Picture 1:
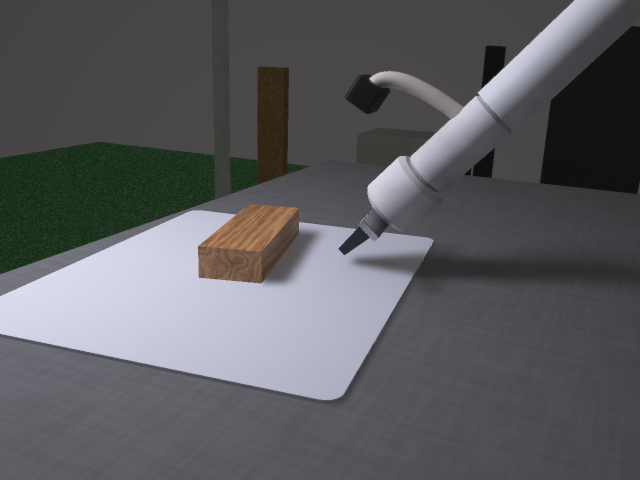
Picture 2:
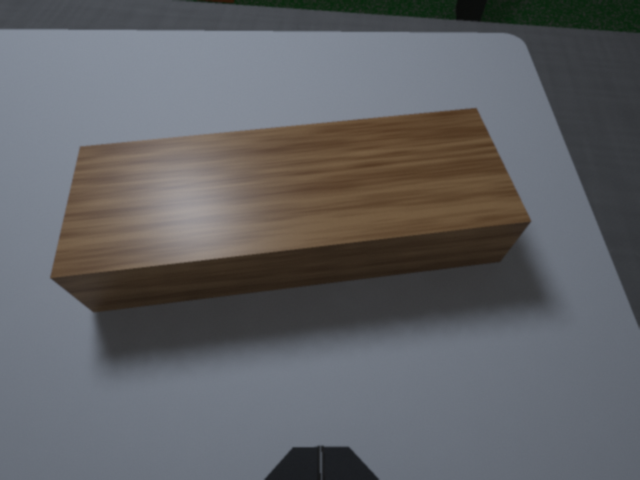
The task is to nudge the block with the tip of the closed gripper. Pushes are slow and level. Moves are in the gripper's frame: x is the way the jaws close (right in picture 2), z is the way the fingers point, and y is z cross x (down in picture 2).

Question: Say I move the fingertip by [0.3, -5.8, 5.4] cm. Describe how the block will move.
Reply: It slides, and turns counterclockwise by about 10° (seen from above).

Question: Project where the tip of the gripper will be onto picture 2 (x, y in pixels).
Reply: [327, 222]

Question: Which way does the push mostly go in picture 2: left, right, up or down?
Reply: up

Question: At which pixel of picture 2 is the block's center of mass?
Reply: [293, 205]
